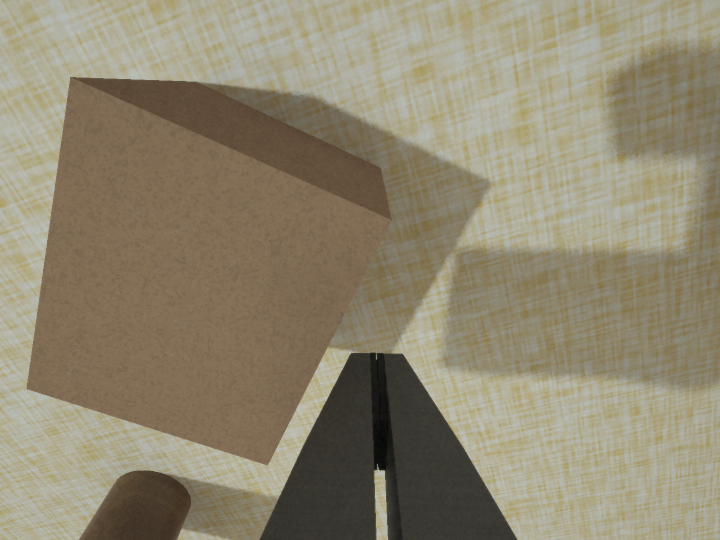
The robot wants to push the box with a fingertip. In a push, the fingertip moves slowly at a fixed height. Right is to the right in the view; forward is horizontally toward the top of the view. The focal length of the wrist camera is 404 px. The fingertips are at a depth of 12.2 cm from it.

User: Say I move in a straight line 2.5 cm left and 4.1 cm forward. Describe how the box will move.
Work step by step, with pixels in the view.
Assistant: The push goes from (375, 374) to (283, 248).
In the view, it goes mostly up.
The center of mass is at (229, 262). Projected to the push's height, it's at (196, 305).
The push's line passes right of the center of mass.
Pushing up, right of the center of mass, turns it counterclockwise.
Answer: It slides, and turns counterclockwise by about 30° (seen from above).

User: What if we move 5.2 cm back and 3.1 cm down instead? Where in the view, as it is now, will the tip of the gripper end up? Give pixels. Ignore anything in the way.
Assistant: (371, 425)

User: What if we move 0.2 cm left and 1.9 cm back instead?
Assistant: (370, 421)

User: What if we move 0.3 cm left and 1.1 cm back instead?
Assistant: (364, 401)

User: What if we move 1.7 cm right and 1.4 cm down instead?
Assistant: (424, 347)
